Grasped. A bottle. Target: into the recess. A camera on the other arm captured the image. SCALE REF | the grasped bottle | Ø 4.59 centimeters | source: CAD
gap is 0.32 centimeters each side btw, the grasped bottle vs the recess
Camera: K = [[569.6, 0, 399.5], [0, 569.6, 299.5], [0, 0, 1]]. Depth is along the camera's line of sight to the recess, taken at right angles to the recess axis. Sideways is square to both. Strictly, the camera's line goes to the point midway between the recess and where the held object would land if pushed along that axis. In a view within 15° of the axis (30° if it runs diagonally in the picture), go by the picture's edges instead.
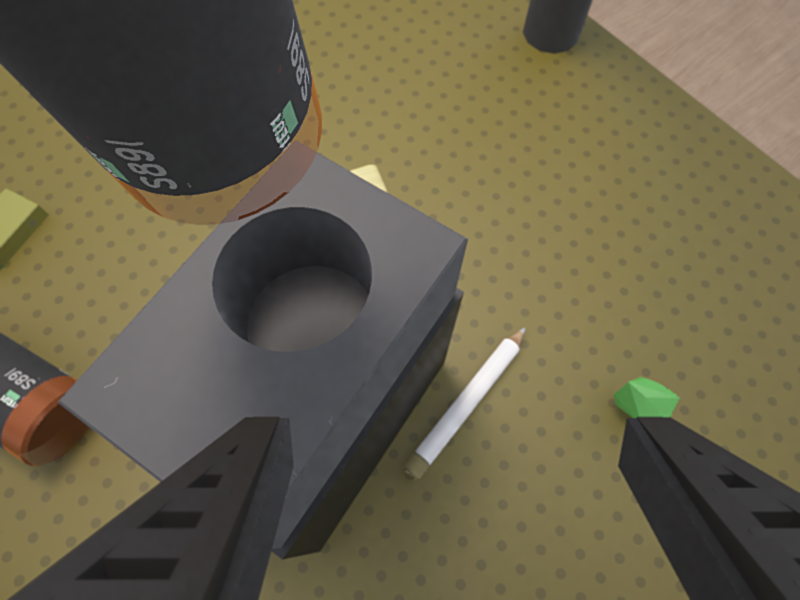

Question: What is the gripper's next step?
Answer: Swing the bottle's upper end 4° right and 3° away from the camera, pivoting on its leading end. Shift the bottle 3 mm right and 4 mm towards the camera. Then slide it straight in.

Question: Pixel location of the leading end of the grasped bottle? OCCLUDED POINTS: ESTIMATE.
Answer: x=220, y=134

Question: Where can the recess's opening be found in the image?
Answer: x=292, y=275

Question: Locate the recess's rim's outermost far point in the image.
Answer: x=265, y=212

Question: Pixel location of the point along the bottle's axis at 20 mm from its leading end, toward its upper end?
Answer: x=184, y=71

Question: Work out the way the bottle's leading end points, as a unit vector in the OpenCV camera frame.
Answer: [0.04, 0.31, 0.95]

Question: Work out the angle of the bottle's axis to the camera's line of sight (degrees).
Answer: 39

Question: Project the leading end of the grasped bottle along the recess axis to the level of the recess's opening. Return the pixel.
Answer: x=279, y=267
